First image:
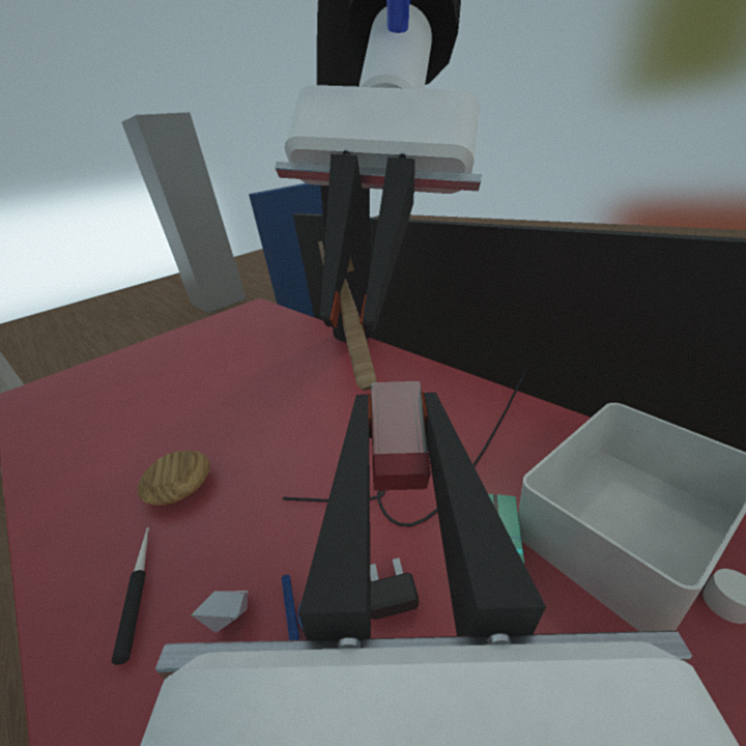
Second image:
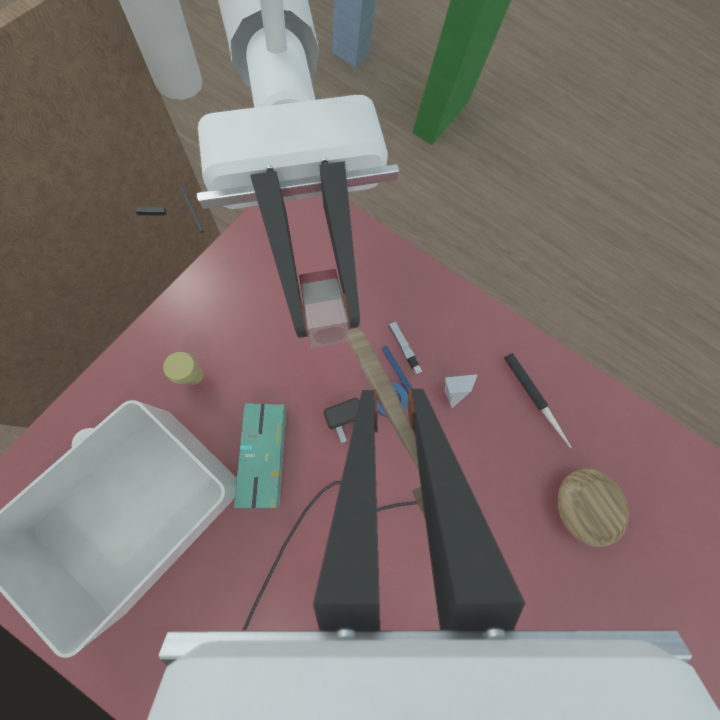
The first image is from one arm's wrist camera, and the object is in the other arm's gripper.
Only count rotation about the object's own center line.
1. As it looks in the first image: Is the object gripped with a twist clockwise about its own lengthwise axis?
No
